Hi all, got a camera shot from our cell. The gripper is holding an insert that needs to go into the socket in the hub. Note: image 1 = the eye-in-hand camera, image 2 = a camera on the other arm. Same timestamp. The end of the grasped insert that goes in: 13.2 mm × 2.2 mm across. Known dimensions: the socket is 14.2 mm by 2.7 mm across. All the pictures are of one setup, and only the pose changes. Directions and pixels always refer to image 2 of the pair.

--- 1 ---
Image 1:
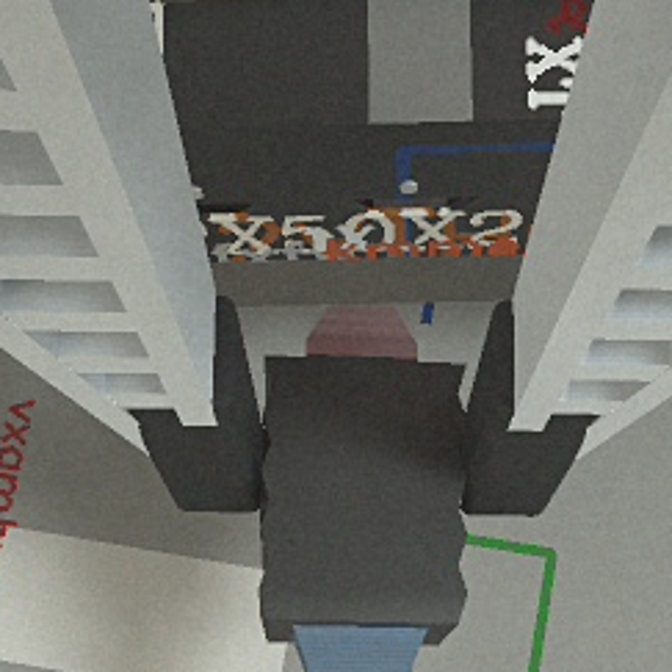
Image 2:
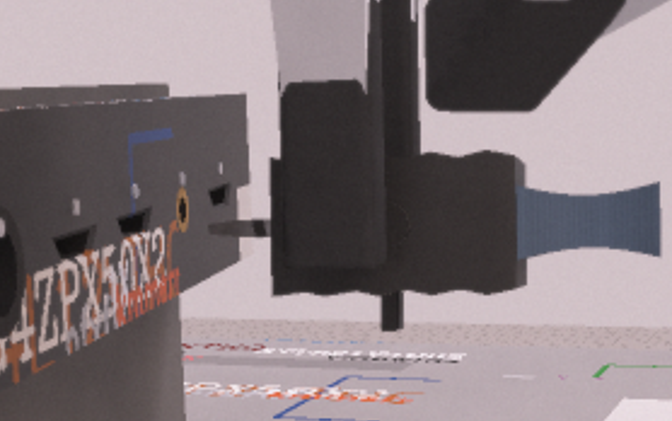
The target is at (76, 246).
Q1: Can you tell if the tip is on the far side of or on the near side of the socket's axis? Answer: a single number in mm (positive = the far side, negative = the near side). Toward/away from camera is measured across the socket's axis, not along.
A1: 19.3

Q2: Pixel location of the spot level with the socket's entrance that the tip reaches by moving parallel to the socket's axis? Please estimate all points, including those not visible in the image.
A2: (123, 232)

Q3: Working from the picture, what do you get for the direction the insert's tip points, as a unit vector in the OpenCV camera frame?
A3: [-0.96, 0.01, 0.27]

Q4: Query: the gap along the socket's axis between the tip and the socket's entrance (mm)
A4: 12.6

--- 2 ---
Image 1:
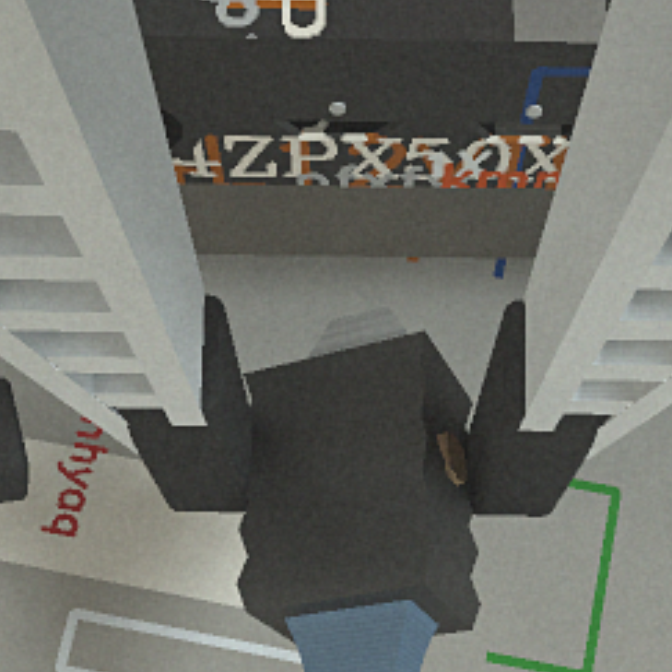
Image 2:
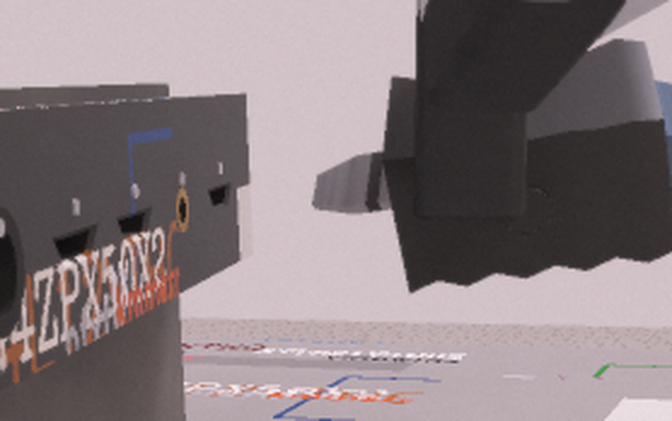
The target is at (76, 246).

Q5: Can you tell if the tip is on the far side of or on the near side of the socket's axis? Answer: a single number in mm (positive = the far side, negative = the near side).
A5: 2.7

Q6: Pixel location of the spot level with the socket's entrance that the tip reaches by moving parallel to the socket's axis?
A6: (82, 201)

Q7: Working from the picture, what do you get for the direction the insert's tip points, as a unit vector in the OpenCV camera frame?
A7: [-0.96, 0.13, 0.26]

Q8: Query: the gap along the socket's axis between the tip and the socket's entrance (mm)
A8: 29.1
